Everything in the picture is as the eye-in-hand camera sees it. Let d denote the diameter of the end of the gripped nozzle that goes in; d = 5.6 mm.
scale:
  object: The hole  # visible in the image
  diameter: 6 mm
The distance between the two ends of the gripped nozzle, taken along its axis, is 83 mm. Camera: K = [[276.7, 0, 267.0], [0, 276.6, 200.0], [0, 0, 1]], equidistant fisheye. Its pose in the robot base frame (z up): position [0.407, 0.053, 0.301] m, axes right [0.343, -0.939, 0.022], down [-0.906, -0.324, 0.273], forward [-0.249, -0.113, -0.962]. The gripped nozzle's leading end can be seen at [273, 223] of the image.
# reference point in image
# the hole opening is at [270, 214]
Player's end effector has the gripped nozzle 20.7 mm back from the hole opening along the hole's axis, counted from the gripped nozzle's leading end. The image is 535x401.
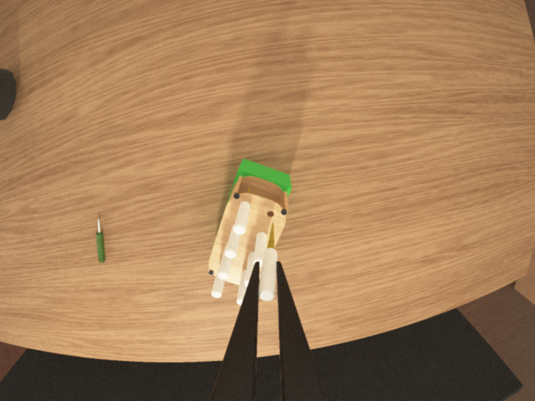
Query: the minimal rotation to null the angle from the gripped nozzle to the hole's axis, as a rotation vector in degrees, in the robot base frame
[2, -1, 0]

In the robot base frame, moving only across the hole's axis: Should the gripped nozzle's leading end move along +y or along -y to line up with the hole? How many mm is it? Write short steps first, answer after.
Move right ≈ -2.2 mm, along [0.32, -0.95, 0.05]
Move farther from the camera ≈ 2.9 mm, along [-0.94, -0.32, -0.13]
y: -2.2 × -0.95 + 2.9 × -0.32 = 1.2 mm
Answer: 1.2 mm +y

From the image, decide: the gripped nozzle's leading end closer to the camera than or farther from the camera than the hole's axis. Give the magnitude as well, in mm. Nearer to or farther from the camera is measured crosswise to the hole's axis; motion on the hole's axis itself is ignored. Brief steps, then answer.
Leading end at [273, 223], hole at [270, 214]
Gap along the axis ≈ 20.7 mm
Pushed straight in, it lands at [273, 211]
Its miss has a component of 3.1 px closer to the camera
Scale that way ≈ 1.08 px/mm
Offset = 3.1 / 1.08 = 2.9 mm
Answer: 2.9 mm closer

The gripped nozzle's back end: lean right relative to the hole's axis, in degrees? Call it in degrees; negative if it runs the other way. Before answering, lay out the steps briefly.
Leading end at [273, 223]
50 mm back along its center line: [269, 259]
If it were straight, that would be at [272, 262]
The difference has a component of 2.5 px left
At about 1.67 px/mm, that's 2.5 / 1.67 = 1.5 mm
Its back end leans asin(1.5 / 50) = 2° that way, so its leading end points right
Answer: -2

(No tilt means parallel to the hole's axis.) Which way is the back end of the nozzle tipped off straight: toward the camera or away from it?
The back end is tipped toward the camera.

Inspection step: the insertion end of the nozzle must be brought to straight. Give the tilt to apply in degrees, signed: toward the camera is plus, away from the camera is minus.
2°

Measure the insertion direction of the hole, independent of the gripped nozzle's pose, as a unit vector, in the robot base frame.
[0.14, 0.00, -0.99]
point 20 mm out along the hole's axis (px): [270, 225]
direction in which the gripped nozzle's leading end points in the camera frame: [0.06, -0.36, 0.93]
